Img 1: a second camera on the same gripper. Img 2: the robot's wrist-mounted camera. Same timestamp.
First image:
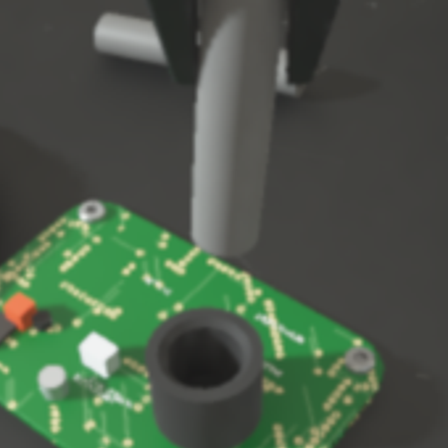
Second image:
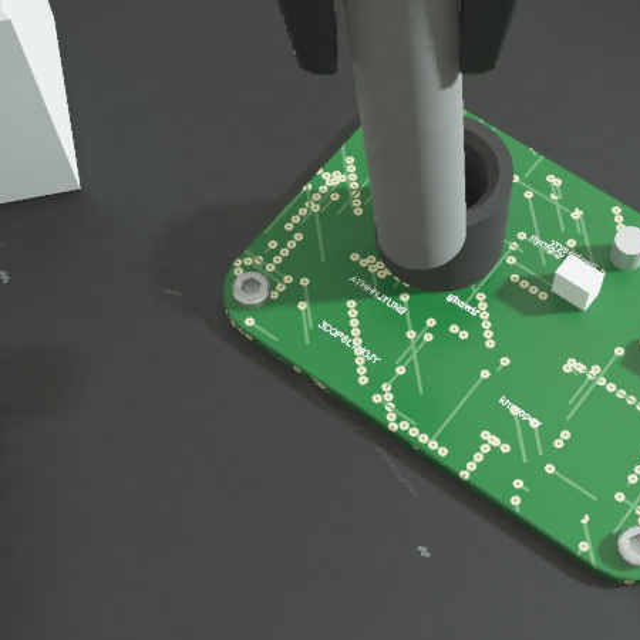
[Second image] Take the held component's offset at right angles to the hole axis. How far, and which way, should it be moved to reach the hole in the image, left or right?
2.4 mm right
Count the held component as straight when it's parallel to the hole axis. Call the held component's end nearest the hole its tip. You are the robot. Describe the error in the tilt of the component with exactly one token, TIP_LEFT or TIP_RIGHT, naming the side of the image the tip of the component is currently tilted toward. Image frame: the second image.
TIP_RIGHT
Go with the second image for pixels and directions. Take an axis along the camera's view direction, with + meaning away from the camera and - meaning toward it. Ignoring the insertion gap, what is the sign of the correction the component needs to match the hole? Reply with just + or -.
+
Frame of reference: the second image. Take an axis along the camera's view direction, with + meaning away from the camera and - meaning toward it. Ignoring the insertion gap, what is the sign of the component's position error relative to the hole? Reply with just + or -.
-
